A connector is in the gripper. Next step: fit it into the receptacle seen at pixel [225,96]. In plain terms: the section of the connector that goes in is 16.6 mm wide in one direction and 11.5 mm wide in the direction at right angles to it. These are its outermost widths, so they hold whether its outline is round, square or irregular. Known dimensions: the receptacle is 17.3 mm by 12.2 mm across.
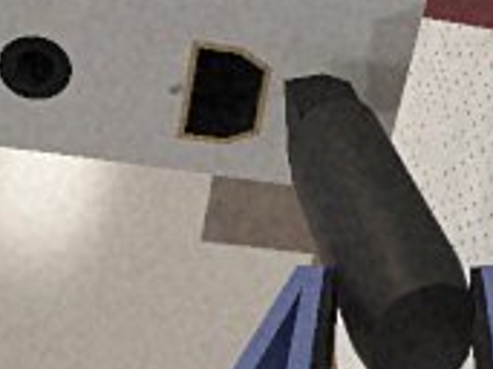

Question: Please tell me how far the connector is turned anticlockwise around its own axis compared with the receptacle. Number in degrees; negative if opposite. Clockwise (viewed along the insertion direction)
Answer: +13
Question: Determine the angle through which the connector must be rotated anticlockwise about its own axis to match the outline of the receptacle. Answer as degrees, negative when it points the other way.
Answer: -13
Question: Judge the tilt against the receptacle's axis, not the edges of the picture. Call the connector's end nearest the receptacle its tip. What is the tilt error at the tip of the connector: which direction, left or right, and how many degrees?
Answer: Left, 14°
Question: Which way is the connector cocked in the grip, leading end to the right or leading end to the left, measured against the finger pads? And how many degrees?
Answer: 20° left
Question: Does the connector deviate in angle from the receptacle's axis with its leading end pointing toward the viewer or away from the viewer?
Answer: toward
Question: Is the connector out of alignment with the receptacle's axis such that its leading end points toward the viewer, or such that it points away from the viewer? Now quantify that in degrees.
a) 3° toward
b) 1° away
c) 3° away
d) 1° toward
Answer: a
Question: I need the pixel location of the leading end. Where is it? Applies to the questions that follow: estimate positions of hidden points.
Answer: [318, 115]
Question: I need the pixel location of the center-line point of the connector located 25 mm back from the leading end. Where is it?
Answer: [360, 205]
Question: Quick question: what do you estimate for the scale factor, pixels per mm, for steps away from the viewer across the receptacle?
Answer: 5.0
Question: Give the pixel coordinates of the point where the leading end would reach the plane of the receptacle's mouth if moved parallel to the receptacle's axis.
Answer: [317, 97]
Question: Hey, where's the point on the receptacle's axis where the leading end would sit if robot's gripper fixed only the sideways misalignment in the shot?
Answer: [222, 113]
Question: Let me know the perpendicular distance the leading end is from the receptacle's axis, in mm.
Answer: 16
